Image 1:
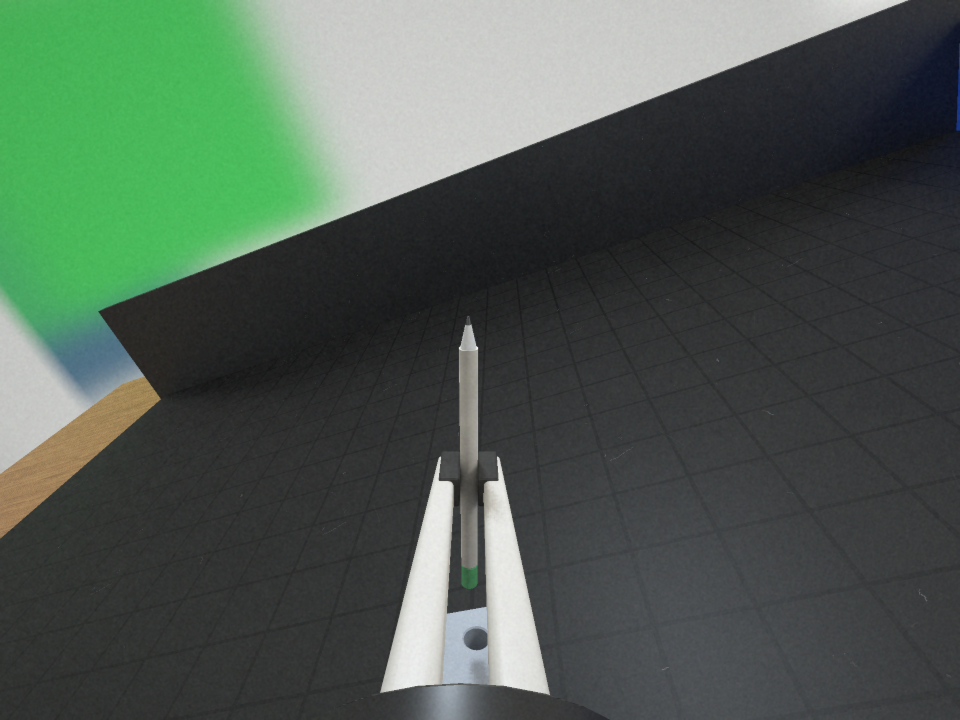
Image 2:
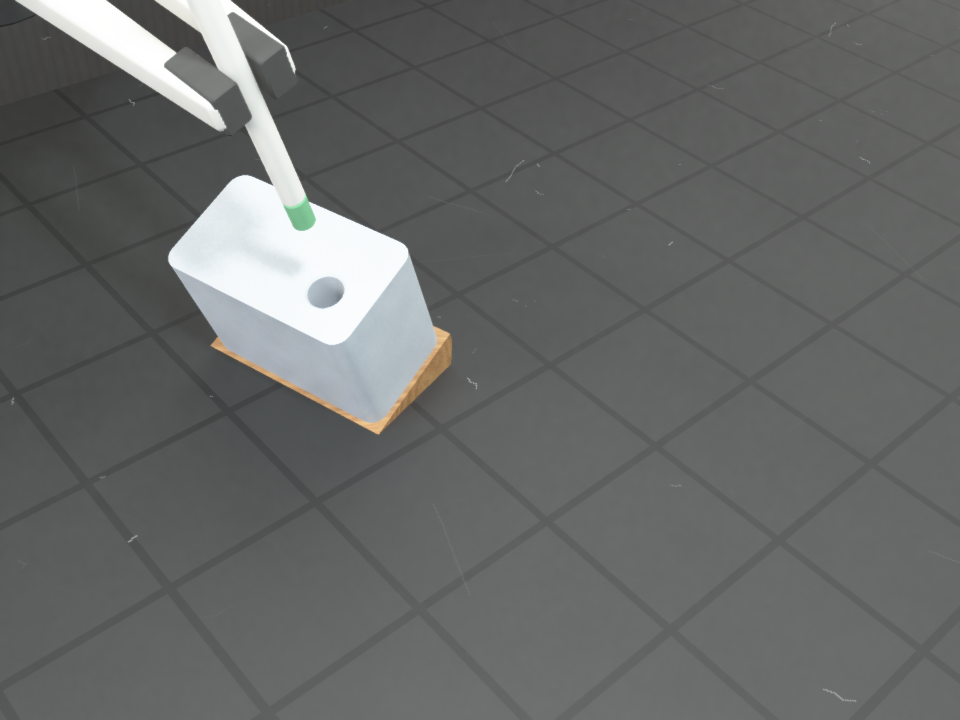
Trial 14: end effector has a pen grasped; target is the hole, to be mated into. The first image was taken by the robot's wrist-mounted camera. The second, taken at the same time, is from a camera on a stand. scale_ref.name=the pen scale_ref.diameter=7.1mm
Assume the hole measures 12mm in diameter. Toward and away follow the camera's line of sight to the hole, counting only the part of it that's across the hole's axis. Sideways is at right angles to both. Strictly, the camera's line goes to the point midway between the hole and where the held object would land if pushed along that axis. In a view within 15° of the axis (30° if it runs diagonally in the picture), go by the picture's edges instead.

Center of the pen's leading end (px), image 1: x=469, y=584
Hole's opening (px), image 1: x=476, y=638
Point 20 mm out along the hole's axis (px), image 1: x=476, y=605
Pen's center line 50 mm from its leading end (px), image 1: x=469, y=490
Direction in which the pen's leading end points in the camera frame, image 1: [0.00, 0.93, 0.36]
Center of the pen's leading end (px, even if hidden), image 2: x=304, y=223
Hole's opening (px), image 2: x=325, y=291
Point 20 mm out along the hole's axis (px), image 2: x=307, y=253
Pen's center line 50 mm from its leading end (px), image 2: x=249, y=101
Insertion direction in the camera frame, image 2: [0.14, 0.50, 0.85]
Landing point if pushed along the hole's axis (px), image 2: x=333, y=285
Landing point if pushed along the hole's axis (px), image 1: x=469, y=637
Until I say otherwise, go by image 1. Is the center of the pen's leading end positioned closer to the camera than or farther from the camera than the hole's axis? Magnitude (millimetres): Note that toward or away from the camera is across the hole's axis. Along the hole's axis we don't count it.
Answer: 0 mm
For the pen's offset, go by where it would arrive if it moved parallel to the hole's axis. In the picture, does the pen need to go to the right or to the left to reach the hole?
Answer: It needs to go to the right.
